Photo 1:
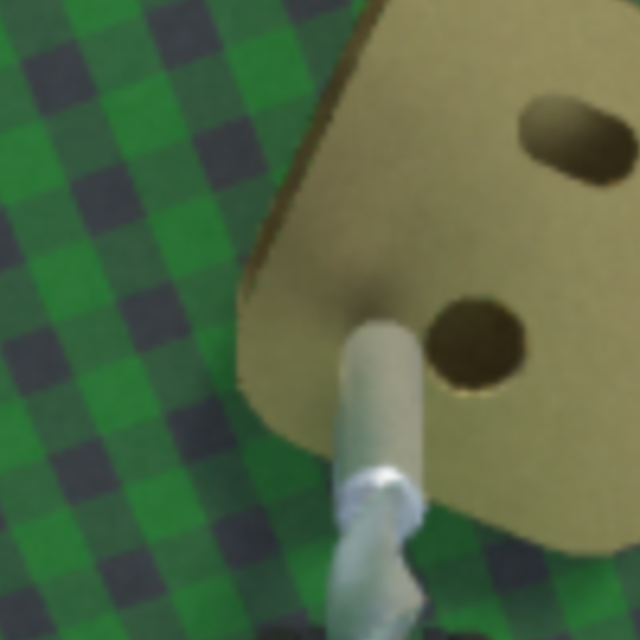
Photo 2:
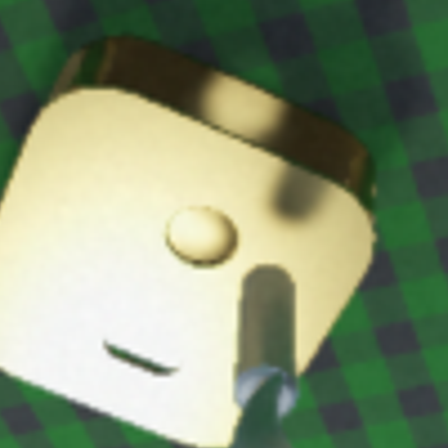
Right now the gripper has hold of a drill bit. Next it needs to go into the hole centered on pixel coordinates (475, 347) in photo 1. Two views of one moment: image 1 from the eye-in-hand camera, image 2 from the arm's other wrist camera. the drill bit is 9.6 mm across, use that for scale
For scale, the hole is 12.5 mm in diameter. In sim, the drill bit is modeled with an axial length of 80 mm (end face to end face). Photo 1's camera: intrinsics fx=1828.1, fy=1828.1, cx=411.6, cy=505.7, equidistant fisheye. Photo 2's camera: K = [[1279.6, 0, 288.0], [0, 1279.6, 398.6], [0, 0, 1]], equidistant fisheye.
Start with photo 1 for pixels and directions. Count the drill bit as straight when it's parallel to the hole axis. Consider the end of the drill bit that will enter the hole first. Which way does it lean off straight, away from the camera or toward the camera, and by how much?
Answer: Toward the camera, 7°
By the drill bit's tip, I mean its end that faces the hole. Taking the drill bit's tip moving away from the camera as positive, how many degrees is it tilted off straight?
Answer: -7°
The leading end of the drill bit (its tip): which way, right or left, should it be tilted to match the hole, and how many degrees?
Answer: Left, 7°
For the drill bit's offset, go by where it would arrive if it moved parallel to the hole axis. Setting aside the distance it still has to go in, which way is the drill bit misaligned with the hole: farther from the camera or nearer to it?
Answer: Nearer
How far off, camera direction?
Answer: 6.0 mm too close to the camera.
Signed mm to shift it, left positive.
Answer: -11.3 mm
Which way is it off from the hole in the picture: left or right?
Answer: Left
